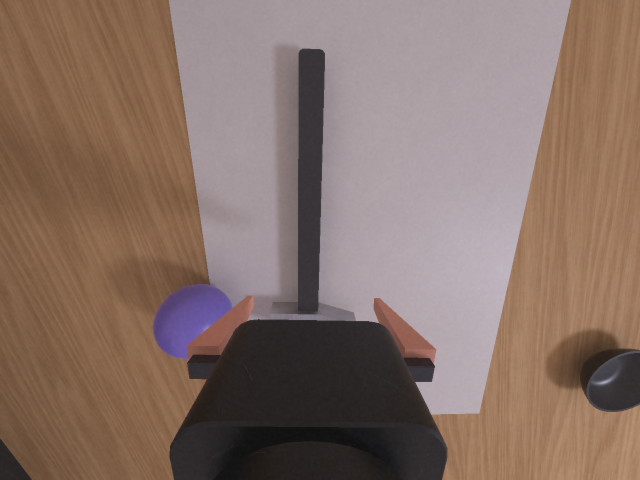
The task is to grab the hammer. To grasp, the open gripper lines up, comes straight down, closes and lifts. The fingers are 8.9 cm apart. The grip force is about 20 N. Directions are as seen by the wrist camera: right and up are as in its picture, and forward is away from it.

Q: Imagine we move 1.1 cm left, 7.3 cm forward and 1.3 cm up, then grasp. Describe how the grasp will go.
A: The fingers miss it, and close on air.
